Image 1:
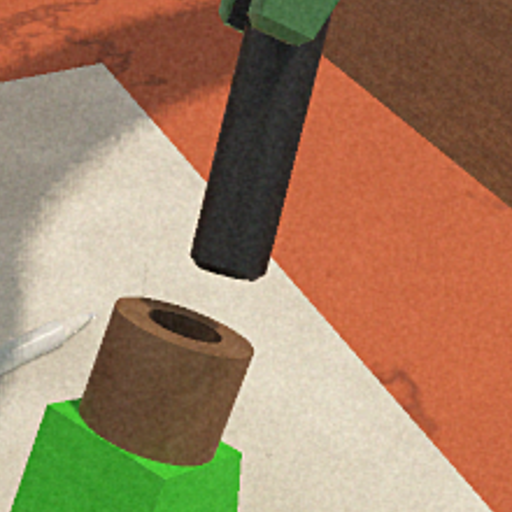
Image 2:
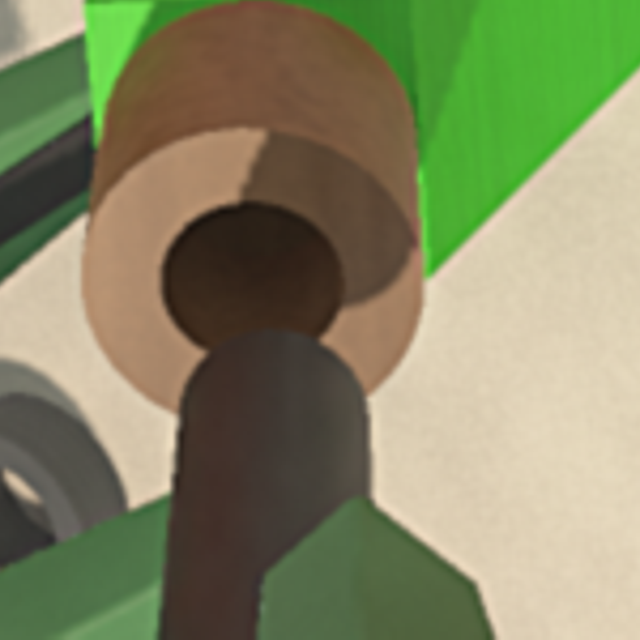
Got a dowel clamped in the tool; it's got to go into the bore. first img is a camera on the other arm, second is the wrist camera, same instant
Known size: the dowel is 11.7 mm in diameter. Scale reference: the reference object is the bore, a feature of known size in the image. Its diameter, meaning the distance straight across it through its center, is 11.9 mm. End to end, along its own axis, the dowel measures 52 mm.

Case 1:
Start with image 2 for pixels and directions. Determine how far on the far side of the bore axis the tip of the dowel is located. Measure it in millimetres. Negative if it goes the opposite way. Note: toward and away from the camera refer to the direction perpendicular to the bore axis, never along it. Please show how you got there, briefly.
Image 2: tip at (274, 410), bore at (251, 283)
Image 1: tip at (225, 273), bore at (185, 326)
Let g be the gap along the axis, d the offset away from image 2's camera, and s the offset to the right in image 2
s ≈ 1.7 mm
In image 2 it looks 7.2 mm out along the axis: 0.54 g + 0.84 d - 0.01 s = 7.2
In image 1 it looks 9.4 mm out along the axis: 0.97 g - 0.14 d + 0.21 s = 9.4
Solving: g = 9.7 mm, d = 2.4 mm
Answer: 2.4
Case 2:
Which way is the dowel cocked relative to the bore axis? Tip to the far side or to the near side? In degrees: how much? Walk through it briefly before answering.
If it were straight, the dowel would be seen about 35° from end-on
It's seen about 27° from end-on
Its tail end leans 35 - 27 = 8° to the near side, so its tip points to the far side
Answer: 8° to the far side
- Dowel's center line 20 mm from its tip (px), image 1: (258, 140)
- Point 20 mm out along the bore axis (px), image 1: (231, 201)
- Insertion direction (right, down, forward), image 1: [-0.33, 0.92, 0.19]
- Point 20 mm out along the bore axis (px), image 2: (243, 481)
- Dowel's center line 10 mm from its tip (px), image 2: (272, 495)
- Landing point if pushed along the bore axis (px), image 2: (276, 318)
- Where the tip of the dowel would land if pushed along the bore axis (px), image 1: (203, 332)
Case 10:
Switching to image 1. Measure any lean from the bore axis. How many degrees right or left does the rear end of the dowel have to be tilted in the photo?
6° right.
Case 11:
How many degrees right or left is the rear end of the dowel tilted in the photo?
6° left.
